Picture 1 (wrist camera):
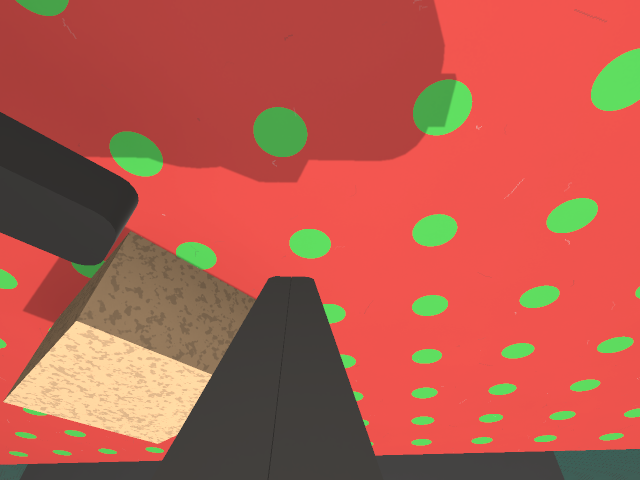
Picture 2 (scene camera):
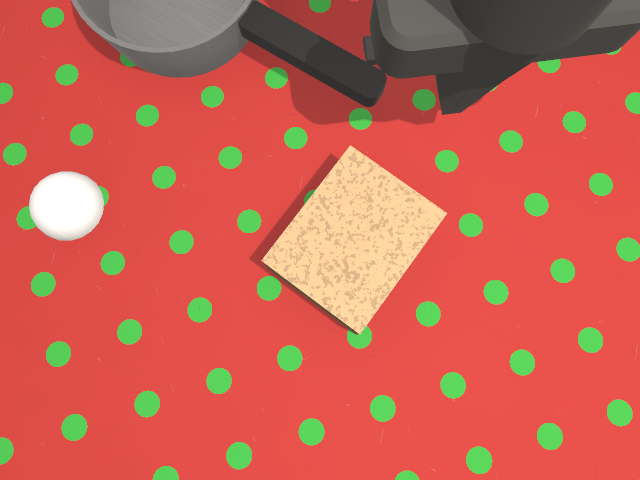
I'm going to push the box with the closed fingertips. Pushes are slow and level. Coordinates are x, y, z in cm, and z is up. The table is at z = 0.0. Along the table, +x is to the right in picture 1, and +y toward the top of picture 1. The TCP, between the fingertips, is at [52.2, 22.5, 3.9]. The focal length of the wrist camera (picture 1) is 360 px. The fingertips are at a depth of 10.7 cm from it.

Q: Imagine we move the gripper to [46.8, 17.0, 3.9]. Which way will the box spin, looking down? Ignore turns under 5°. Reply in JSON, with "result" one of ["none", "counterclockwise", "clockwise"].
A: {"result": "none"}

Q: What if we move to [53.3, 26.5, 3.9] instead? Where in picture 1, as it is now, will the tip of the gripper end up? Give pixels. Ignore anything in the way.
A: [331, 164]

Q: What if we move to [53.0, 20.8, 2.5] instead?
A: [319, 281]

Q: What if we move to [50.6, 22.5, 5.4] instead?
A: [224, 320]

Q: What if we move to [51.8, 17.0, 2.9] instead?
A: [290, 344]

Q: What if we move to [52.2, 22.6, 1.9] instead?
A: [296, 231]

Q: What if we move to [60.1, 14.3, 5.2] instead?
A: [484, 431]

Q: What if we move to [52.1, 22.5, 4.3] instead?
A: [286, 291]
